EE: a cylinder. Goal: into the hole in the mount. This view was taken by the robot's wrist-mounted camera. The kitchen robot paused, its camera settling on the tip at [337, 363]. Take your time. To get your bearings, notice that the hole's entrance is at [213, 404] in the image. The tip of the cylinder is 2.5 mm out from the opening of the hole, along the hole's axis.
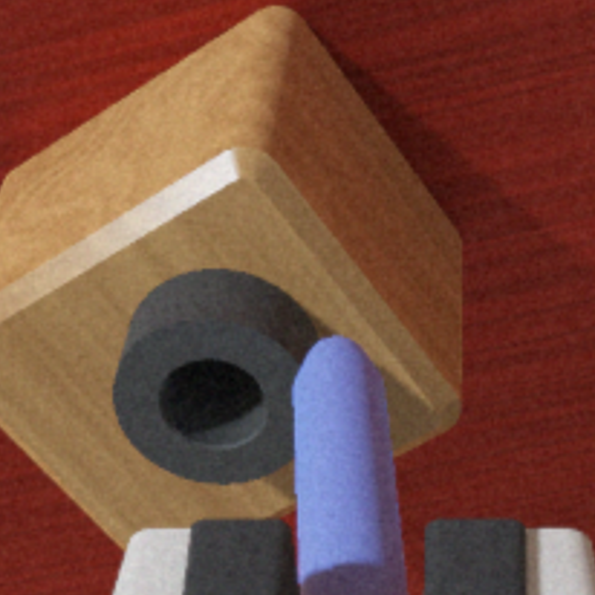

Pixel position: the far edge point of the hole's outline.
[208, 446]
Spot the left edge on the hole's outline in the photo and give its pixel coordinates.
[161, 396]
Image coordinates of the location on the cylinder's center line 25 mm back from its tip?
[349, 537]
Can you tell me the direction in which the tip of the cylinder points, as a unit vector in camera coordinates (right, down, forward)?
[-0.10, -0.59, 0.80]
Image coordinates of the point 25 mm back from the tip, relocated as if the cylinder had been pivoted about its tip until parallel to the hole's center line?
[316, 547]
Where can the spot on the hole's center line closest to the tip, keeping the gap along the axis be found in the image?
[210, 421]
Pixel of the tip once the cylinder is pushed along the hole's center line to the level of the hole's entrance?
[338, 347]
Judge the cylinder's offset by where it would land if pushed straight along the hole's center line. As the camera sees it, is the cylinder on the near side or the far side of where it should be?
the near side
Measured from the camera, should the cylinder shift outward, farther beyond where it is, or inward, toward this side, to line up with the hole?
Outward
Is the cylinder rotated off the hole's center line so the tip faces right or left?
Left
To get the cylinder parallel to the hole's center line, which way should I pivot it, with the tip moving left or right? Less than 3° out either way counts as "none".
Right
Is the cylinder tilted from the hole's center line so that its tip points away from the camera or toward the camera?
Away
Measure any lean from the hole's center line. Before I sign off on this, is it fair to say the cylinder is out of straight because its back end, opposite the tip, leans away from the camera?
No
